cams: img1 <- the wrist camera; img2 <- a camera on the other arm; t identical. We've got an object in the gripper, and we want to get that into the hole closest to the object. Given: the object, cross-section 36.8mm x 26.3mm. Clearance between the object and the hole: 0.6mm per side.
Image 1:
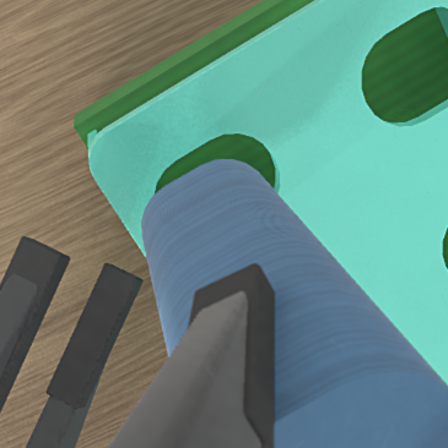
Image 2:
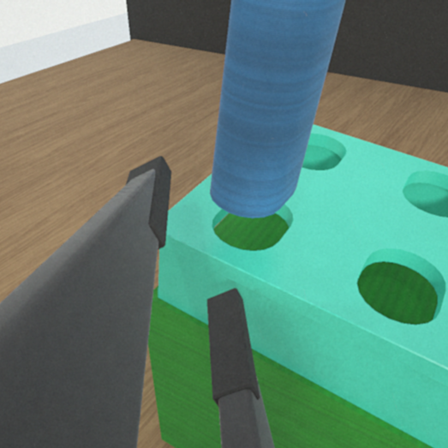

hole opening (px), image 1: (217, 191)
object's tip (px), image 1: (207, 217)
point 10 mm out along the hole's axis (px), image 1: (222, 199)
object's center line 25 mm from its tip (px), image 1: (220, 242)
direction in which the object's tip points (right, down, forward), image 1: [-0.19, -0.38, 0.90]
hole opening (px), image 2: (253, 220)
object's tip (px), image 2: (253, 187)
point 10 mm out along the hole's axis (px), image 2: (257, 199)
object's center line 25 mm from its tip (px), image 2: (265, 124)
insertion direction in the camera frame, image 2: [-0.06, 0.76, 0.64]
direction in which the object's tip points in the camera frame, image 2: [-0.06, 0.76, 0.64]
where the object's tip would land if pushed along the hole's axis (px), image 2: (246, 227)
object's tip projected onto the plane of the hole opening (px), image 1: (199, 202)
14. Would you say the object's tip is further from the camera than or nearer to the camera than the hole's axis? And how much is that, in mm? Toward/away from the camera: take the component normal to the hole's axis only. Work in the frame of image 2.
5.6 mm nearer
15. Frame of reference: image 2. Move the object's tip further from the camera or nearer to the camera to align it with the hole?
further
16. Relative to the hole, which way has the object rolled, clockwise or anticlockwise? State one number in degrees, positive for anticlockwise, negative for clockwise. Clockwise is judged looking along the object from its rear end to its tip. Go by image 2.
-1.3
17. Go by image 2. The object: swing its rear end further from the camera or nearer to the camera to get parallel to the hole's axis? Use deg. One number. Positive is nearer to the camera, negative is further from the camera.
0.0
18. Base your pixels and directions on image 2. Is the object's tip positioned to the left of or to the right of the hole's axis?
left
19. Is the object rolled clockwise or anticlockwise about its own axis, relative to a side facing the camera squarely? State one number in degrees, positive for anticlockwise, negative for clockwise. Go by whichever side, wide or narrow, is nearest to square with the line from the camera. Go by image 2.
-21.9
